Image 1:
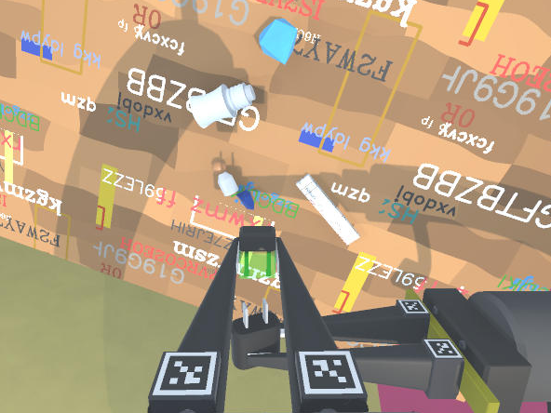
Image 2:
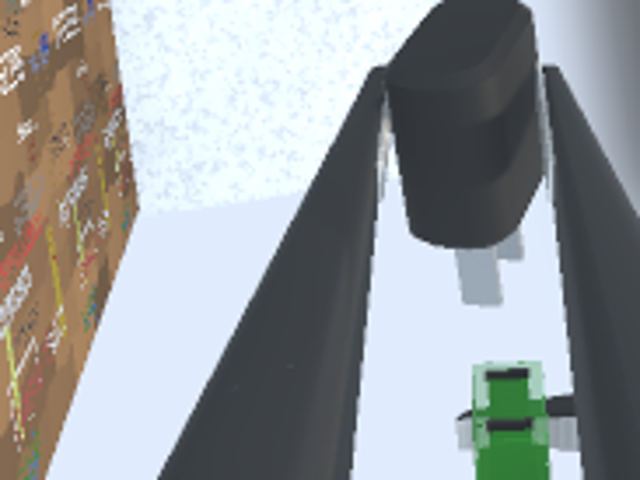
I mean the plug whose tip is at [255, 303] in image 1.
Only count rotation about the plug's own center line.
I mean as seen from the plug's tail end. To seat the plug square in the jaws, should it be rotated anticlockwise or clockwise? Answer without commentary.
Anticlockwise
